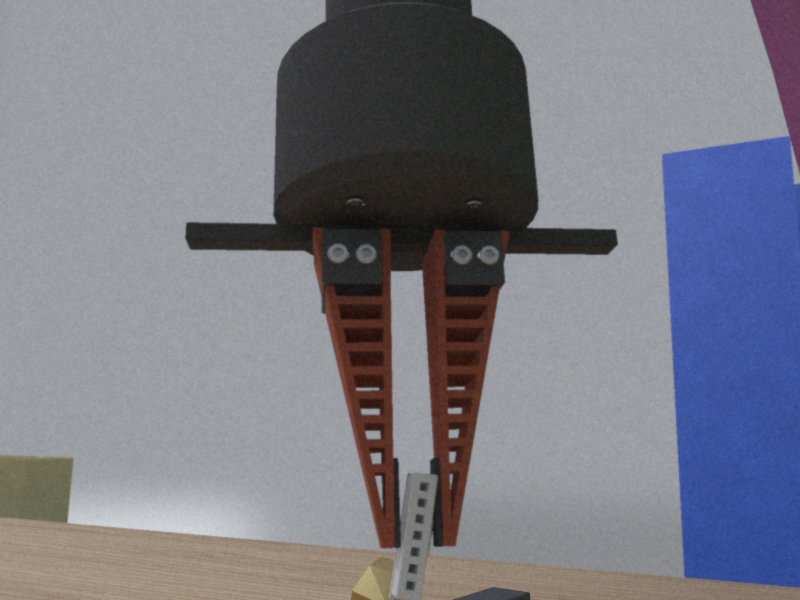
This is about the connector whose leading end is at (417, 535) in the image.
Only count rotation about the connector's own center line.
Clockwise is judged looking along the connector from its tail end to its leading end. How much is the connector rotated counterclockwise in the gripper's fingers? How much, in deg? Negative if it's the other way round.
10
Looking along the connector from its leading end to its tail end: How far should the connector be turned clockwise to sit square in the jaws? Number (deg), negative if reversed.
-10
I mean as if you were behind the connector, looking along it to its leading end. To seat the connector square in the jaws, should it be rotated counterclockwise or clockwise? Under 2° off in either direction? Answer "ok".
Clockwise
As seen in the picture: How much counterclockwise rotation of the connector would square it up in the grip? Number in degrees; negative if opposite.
10
